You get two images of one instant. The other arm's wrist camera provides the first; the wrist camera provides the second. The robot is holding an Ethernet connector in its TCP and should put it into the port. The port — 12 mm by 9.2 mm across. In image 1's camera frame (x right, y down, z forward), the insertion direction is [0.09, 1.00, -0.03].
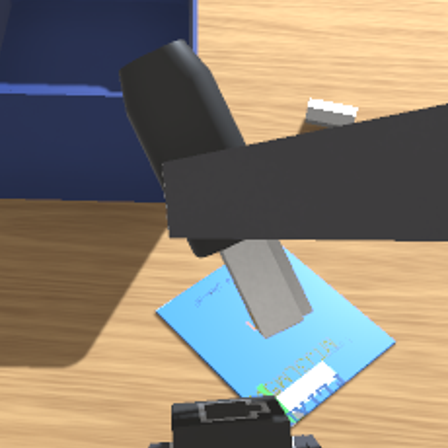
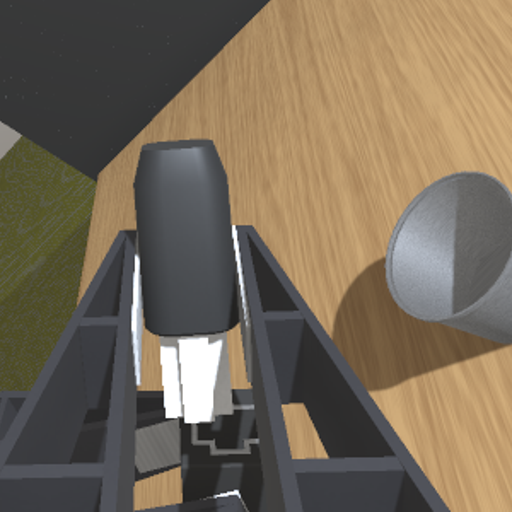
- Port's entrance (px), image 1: (226, 410)
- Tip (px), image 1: (279, 325)
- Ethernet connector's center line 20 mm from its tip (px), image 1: (223, 209)
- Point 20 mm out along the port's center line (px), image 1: (215, 286)
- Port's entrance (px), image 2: (227, 424)
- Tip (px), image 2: (199, 407)
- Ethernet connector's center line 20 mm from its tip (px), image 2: (189, 292)
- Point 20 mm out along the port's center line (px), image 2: (224, 339)
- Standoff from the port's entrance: 13.6 mm
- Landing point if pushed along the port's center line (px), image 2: (201, 466)
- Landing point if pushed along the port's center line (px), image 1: (287, 412)

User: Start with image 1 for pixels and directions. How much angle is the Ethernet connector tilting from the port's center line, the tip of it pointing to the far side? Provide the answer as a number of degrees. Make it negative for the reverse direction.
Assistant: 4

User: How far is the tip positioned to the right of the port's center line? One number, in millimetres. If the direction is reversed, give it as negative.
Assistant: 9.5

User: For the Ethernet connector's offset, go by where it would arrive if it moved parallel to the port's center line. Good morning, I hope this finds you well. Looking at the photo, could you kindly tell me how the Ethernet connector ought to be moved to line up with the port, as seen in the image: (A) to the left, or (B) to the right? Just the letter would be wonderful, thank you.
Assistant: A

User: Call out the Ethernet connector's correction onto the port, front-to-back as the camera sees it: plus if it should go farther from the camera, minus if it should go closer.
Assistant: +4.7 mm

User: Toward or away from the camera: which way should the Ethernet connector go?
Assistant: Away from the camera

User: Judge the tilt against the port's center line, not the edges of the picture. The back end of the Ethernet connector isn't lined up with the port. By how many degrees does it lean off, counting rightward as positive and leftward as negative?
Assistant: -20°

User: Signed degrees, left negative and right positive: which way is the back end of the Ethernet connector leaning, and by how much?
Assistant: -20°
